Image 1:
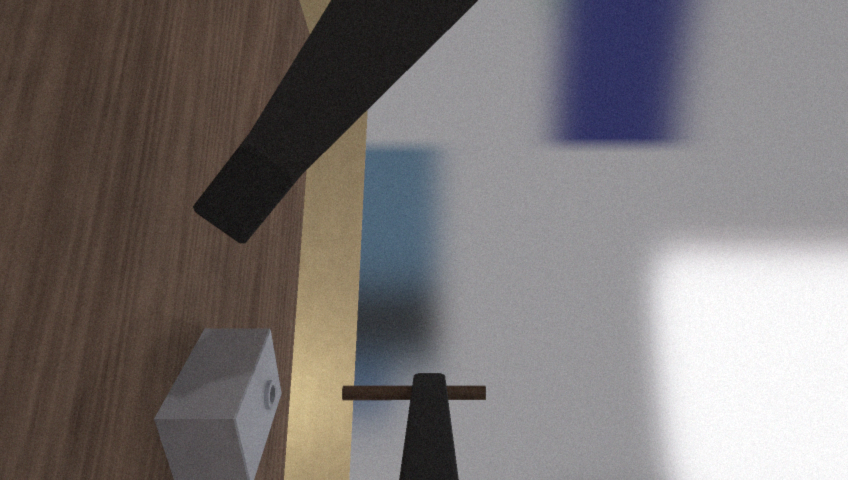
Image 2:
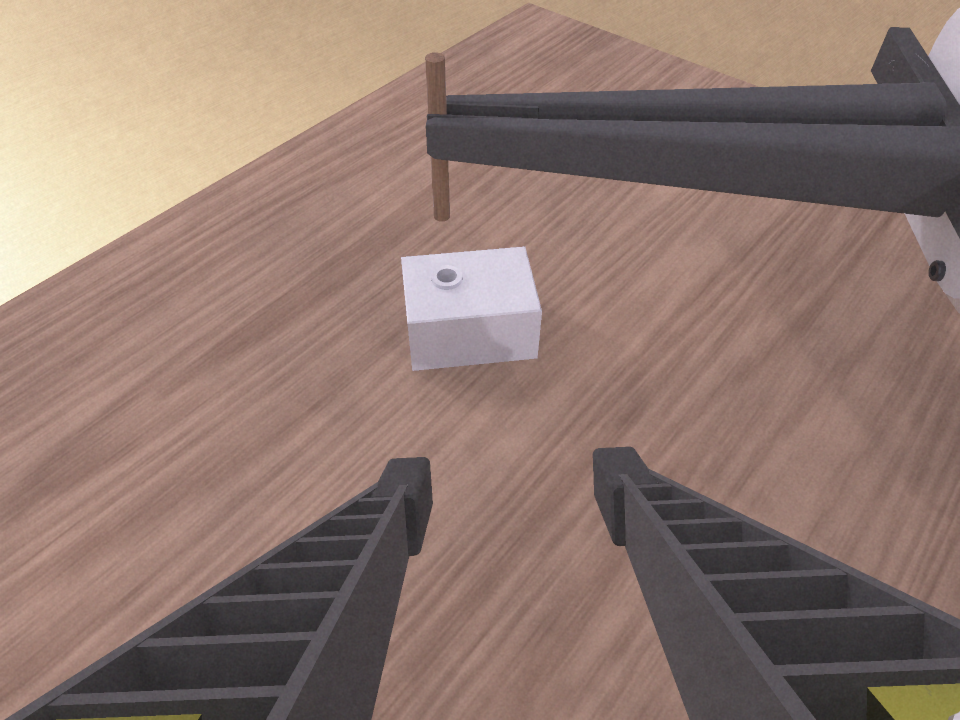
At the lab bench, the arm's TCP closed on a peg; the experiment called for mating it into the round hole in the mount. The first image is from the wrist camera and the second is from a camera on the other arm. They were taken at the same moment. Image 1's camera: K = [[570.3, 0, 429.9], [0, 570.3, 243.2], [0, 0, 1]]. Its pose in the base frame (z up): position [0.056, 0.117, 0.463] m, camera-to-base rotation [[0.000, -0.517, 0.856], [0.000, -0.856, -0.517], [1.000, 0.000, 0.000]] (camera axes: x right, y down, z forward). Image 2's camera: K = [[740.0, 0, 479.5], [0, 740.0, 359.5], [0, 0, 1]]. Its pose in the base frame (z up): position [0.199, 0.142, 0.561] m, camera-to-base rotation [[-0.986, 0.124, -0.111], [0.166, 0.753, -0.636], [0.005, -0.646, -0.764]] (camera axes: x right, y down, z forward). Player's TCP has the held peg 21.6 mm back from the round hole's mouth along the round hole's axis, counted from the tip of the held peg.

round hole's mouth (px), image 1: x=272, y=394
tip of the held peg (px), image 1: x=342, y=392
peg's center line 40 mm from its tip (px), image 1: x=472, y=392
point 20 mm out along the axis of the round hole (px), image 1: x=337, y=394
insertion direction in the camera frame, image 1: [-1.00, 0.00, 0.00]
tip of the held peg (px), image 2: x=442, y=216
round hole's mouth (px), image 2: x=446, y=275
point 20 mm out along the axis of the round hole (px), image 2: x=444, y=220
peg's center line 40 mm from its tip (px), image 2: x=435, y=74
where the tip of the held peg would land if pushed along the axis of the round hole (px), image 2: x=444, y=275
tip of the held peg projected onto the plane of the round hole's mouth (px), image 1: x=273, y=392
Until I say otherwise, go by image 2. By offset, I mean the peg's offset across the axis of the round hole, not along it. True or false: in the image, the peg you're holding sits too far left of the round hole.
True
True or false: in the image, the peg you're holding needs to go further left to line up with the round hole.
False
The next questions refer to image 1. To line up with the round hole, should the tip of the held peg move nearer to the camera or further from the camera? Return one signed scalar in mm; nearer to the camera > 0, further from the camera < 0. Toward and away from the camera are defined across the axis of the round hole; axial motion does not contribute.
0.4
